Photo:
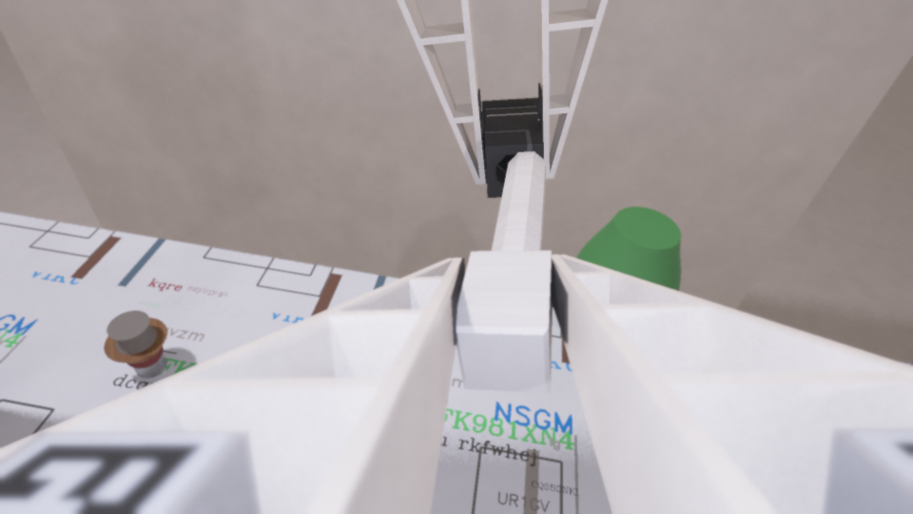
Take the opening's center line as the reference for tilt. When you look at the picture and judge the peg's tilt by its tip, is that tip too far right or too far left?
The tip is too far right.
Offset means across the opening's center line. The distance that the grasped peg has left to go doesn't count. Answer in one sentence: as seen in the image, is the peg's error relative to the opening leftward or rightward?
Its error is rightward.
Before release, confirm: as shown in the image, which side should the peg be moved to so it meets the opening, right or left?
Left
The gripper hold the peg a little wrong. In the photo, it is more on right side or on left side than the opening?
Right side
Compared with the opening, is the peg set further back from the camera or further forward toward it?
Further forward
